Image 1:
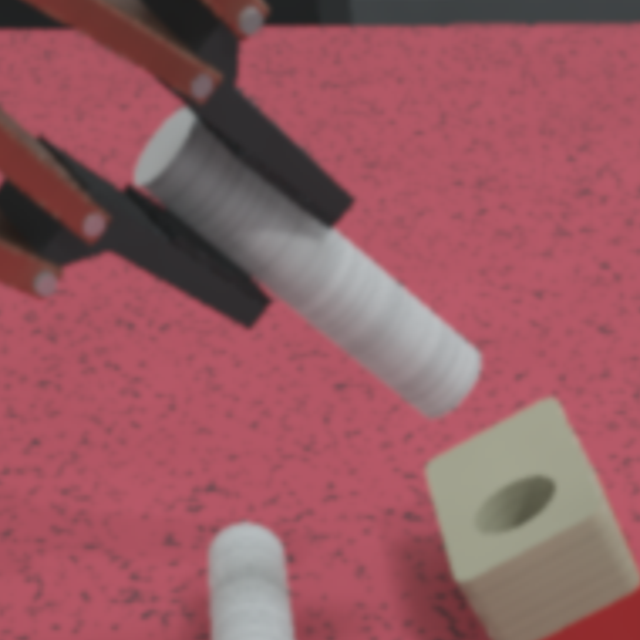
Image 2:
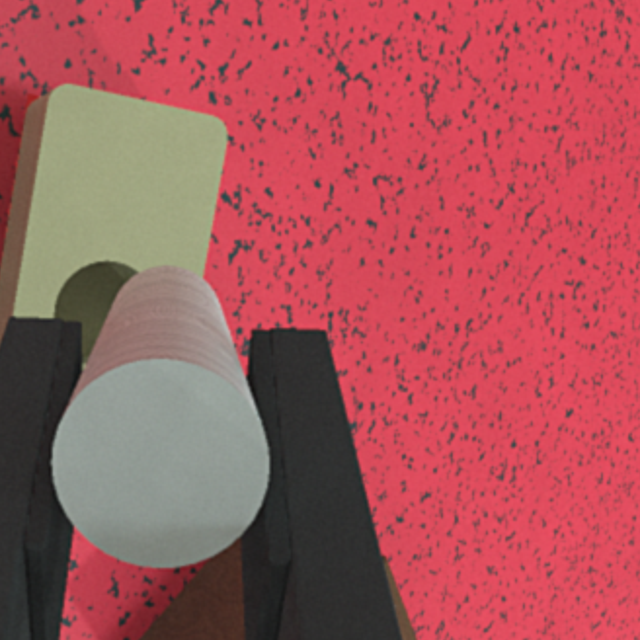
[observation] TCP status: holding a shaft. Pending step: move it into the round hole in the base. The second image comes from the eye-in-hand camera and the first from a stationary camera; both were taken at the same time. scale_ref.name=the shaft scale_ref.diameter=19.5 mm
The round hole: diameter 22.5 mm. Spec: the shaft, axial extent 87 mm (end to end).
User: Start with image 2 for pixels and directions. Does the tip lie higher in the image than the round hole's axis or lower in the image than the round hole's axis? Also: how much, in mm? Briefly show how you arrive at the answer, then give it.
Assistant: Tip at [166, 321], round hole at [106, 314]
Gap along the axis ≈ 35.0 mm
Pushed straight in, it lands at [111, 305]
Its miss has a component of 10.8 px toward the top of the picture
Scale that way ≈ 4.81 px/mm
Offset = 10.8 / 4.81 = 2.2 mm
Answer: 2.2 mm higher

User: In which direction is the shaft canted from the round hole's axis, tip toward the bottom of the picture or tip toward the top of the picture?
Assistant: up

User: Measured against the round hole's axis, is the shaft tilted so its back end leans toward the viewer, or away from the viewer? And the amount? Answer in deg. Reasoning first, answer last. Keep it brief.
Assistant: Tip at [166, 321]
50 mm back along its center line: [163, 379]
If it were straight, that would be at [293, 358]
The difference has a component of 107.8 px toward the viewer
At about 7.28 px/mm, that's 107.8 / 7.28 = 14.8 mm
Its back end leans asin(14.8 / 50) = 17° that way, so its tip points away from the viewer
Answer: 17° toward

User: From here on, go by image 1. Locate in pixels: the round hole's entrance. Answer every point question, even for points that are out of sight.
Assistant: [514, 504]

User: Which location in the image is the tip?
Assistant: [450, 383]

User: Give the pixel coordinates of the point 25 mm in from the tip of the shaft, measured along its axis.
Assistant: [375, 321]

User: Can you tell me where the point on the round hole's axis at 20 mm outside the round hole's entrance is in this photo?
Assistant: [477, 439]

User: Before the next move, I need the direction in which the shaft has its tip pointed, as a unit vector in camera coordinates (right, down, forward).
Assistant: [0.69, 0.45, 0.57]

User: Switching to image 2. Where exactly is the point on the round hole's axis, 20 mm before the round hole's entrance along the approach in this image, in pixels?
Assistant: [134, 324]

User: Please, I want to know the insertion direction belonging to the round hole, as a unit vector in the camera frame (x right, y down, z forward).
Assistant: [-0.26, -0.12, 0.96]

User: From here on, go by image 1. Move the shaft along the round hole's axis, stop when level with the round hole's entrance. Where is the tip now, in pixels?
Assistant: [515, 499]
